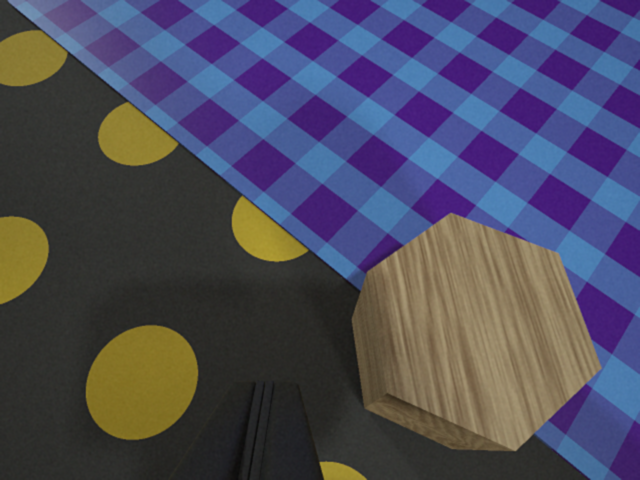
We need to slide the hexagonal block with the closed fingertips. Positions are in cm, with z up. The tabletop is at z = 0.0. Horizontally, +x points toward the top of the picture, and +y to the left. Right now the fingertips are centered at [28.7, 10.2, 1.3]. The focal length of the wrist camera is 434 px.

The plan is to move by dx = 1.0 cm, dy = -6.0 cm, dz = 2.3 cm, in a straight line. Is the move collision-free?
No

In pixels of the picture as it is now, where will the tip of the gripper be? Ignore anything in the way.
[587, 316]

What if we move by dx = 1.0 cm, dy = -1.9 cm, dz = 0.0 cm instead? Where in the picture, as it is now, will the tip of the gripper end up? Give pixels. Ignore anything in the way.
[350, 342]
